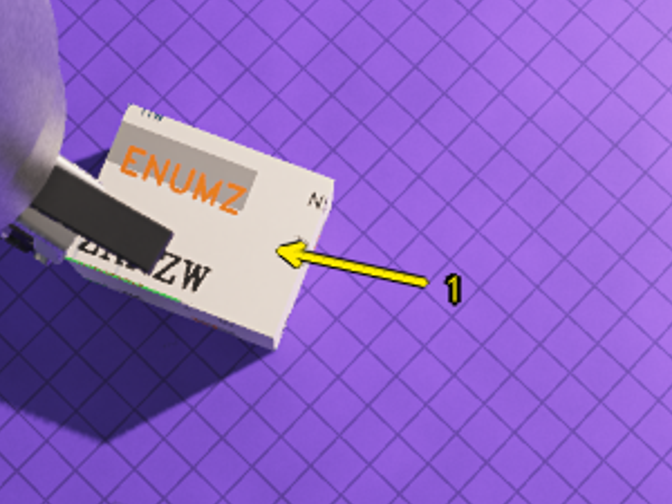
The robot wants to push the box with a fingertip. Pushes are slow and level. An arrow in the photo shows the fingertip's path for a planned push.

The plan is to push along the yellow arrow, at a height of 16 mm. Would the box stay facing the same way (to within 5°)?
Yes
